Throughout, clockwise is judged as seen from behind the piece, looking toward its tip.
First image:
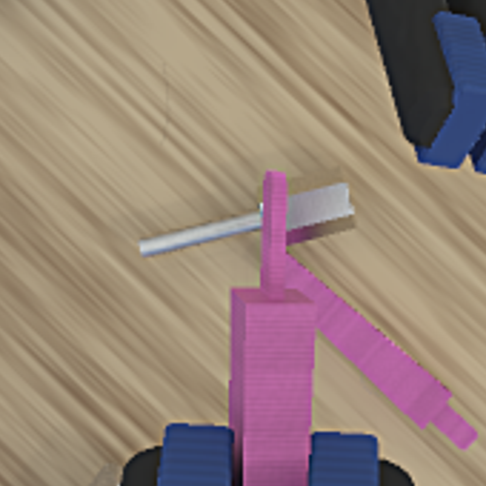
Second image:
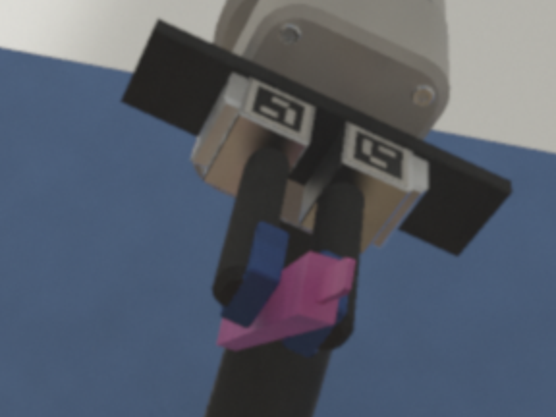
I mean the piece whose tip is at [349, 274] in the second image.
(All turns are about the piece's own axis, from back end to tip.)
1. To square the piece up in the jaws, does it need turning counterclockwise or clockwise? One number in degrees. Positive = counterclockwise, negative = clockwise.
10

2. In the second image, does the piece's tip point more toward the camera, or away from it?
Toward
